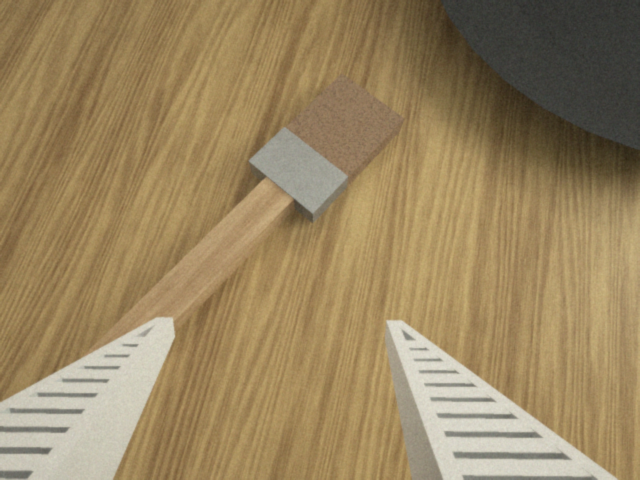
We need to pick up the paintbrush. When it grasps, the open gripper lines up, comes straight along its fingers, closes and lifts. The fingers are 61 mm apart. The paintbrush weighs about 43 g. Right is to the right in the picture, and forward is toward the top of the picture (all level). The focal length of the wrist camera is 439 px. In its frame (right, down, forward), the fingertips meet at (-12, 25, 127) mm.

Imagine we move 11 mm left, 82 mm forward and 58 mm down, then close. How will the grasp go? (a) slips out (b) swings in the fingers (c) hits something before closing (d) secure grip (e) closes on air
e

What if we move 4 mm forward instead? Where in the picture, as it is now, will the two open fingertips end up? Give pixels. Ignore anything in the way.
(175, 313) and (384, 316)

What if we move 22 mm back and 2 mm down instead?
(167, 407) and (388, 409)

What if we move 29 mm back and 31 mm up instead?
(112, 451) and (415, 455)

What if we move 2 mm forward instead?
(174, 320) and (385, 322)

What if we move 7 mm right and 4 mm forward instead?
(198, 314) and (407, 317)
